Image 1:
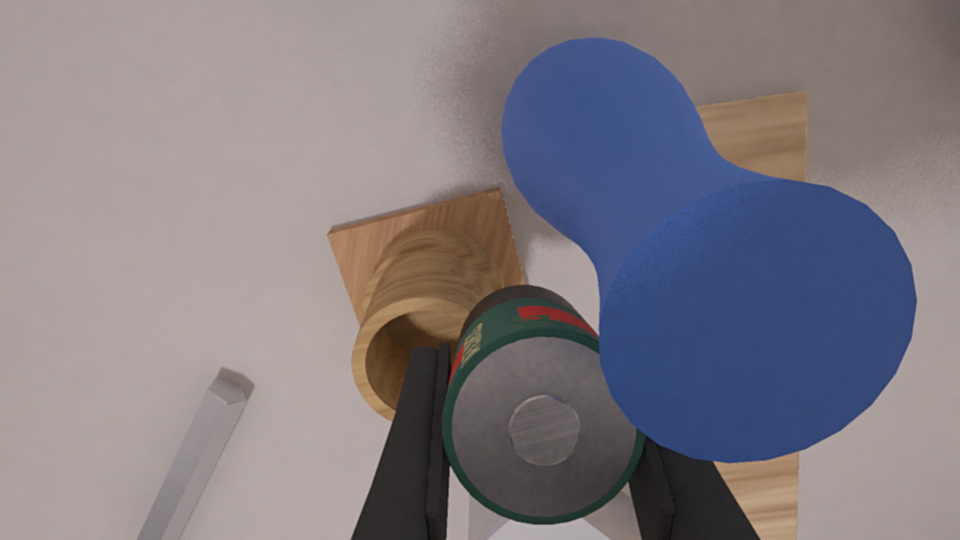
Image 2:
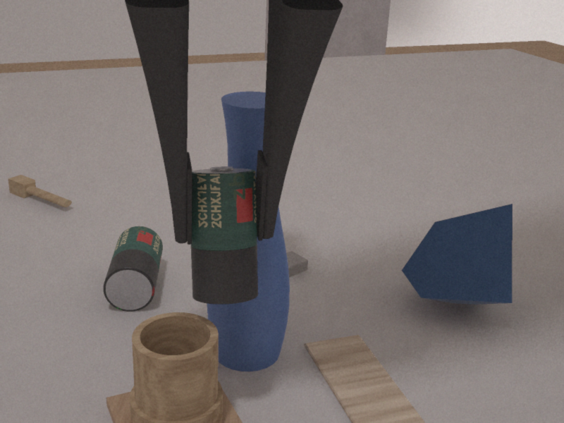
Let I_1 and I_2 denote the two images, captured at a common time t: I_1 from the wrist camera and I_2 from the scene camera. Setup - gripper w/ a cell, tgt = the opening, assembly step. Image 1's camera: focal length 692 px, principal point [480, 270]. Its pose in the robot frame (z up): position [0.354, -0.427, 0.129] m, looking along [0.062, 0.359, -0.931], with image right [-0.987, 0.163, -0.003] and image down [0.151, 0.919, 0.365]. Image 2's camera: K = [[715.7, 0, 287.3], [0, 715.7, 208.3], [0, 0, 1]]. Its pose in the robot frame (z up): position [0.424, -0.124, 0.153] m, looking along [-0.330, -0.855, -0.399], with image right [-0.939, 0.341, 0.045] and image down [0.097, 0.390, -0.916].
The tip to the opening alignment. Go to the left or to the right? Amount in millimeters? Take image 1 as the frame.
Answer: 20.0 mm left
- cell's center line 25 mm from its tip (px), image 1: [531, 379]
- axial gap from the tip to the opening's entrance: 10.1 mm
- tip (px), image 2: [225, 296]
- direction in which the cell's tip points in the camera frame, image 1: [0.01, -0.09, 1.00]
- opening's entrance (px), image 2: [175, 334]
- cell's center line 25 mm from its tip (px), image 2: [223, 234]
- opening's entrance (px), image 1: [426, 366]
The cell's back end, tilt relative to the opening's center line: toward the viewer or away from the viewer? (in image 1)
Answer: toward
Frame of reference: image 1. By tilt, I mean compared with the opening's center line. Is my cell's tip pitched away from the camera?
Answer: Yes.
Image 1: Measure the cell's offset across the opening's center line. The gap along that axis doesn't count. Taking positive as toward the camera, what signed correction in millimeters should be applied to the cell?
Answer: -10.2 mm
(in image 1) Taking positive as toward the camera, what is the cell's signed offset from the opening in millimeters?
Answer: +10.2 mm
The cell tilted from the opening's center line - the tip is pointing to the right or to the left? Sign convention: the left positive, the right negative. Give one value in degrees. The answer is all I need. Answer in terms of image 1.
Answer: -1
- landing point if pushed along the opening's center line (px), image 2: [225, 318]
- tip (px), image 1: [523, 349]
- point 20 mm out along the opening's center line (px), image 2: [174, 289]
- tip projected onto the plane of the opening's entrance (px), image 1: [520, 326]
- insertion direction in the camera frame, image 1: [0.00, -0.36, 0.93]
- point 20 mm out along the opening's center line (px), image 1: [418, 418]
